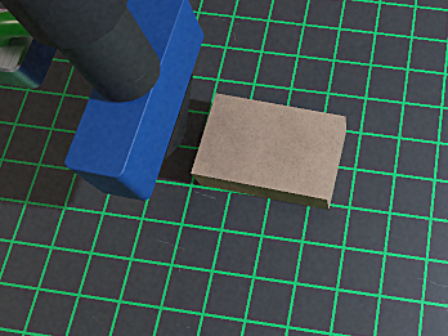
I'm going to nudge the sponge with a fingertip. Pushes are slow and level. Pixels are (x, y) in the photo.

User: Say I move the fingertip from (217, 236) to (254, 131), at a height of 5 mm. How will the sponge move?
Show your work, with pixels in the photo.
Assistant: In the photo, it goes mostly up.
The center of mass is at (272, 151). Projected to the push's height, it's at (273, 155).
The push's line passes left of the center of mass.
Pushing up, left of the center of mass, turns it clockwise.
Answer: It slides, and turns clockwise by about 40° (seen from above).
